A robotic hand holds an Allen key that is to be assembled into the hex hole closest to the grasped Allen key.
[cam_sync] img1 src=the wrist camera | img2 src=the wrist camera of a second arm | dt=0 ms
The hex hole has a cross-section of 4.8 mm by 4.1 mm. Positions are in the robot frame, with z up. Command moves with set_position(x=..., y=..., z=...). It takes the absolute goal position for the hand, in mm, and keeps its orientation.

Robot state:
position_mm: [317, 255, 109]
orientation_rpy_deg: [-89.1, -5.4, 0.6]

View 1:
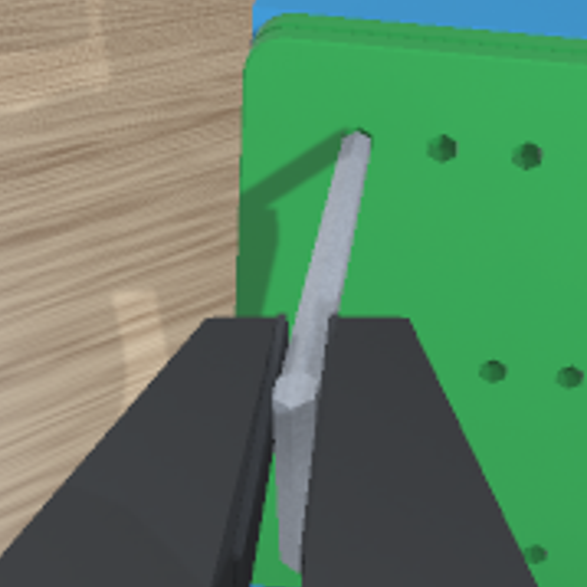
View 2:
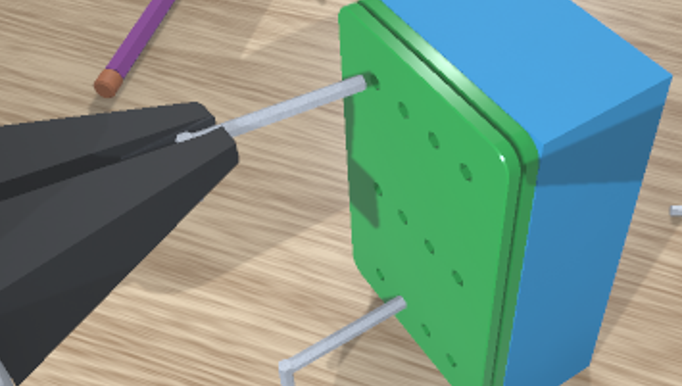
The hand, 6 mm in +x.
set_position(x=323, y=255, z=109)
